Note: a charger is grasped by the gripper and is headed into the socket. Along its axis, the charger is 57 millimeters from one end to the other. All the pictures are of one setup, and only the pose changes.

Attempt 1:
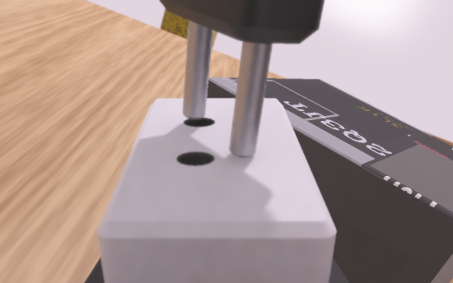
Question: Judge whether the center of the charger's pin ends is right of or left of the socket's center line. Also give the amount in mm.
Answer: 3.2 mm right
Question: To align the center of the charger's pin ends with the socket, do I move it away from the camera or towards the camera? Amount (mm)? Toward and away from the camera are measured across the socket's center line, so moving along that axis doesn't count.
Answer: 0.2 mm towards
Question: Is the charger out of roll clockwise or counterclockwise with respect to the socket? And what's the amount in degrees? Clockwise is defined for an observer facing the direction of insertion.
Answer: 27 deg counterclockwise
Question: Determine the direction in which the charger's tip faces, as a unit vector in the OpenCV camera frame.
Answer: [-0.11, 0.84, 0.53]

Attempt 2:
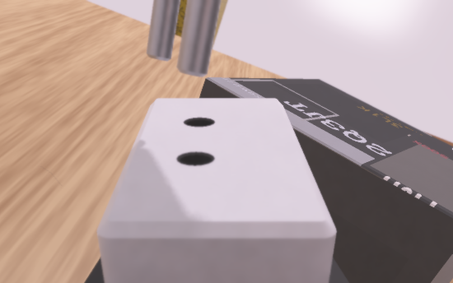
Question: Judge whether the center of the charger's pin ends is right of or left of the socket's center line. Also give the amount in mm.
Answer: 3.7 mm left
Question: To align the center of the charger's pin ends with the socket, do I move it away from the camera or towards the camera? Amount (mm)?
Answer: 3.0 mm away
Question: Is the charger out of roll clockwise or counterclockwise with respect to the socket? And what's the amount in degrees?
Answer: 20 deg counterclockwise
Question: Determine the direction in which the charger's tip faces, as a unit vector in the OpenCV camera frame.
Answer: [-0.20, 0.90, 0.40]

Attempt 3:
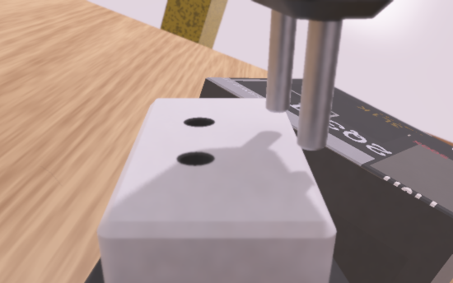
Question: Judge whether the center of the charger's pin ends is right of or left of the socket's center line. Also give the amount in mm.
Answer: 16.2 mm right
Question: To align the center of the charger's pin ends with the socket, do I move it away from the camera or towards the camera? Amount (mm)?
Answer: 3.6 mm away
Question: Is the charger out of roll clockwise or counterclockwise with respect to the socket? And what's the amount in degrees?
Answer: 9 deg counterclockwise
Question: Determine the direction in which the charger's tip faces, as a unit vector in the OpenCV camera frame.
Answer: [0.00, 0.85, 0.53]

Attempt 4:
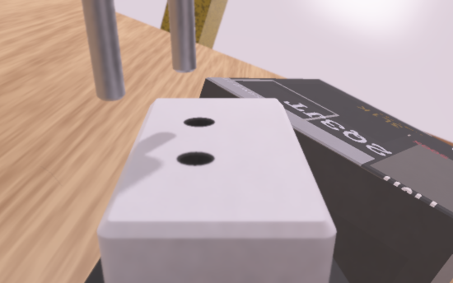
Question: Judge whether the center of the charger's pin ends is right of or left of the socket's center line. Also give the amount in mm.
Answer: 7.5 mm left
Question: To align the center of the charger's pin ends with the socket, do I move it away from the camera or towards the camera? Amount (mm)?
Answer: 1.1 mm towards
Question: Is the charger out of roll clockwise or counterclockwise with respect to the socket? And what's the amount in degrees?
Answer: 33 deg clockwise
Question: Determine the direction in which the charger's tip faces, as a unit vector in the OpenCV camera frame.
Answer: [0.02, 0.83, 0.56]

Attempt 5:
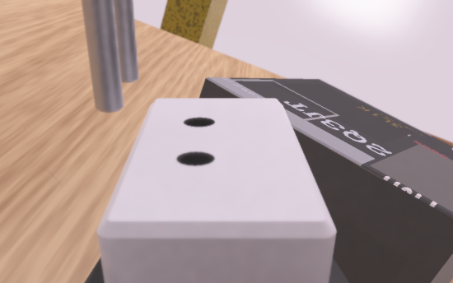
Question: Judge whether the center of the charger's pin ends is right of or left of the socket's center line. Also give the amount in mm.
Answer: 13.0 mm left
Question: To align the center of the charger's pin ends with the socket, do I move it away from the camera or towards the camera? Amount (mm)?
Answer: 2.8 mm towards
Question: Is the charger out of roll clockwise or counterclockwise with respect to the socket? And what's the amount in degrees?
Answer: 1 deg counterclockwise
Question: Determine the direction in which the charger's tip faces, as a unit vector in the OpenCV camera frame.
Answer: [-0.01, 0.85, 0.53]

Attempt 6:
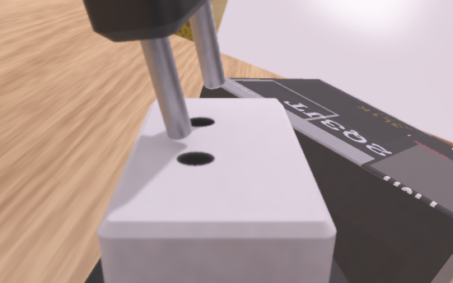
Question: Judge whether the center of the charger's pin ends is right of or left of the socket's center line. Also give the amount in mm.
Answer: 0.4 mm right
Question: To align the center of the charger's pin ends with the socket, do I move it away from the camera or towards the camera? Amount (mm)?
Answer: 6.5 mm towards
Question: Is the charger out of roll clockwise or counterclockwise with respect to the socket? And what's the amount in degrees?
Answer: 19 deg clockwise
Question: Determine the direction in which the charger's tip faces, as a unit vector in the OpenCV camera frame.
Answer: [0.19, 0.73, 0.65]
